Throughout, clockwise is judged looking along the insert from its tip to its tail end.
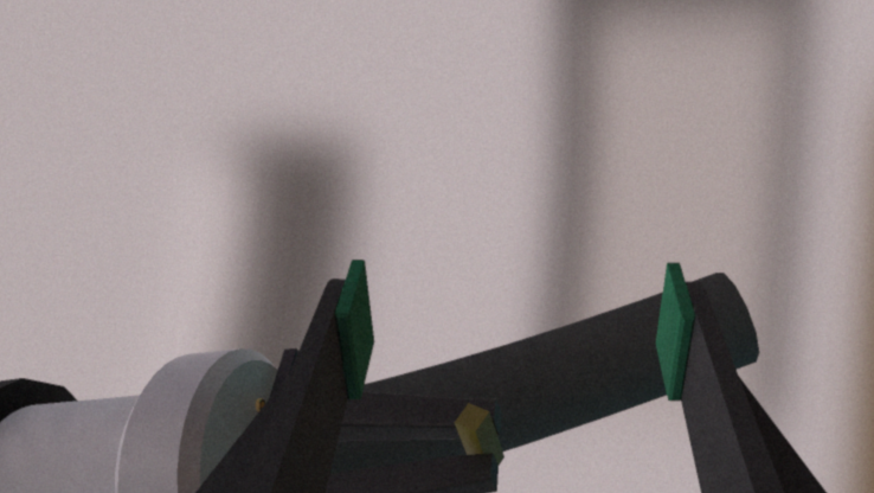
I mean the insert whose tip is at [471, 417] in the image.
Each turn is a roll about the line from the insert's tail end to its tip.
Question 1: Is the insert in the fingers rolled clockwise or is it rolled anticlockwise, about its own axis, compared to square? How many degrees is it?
29 degrees clockwise
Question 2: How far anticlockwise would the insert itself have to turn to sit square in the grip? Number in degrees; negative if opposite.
+29
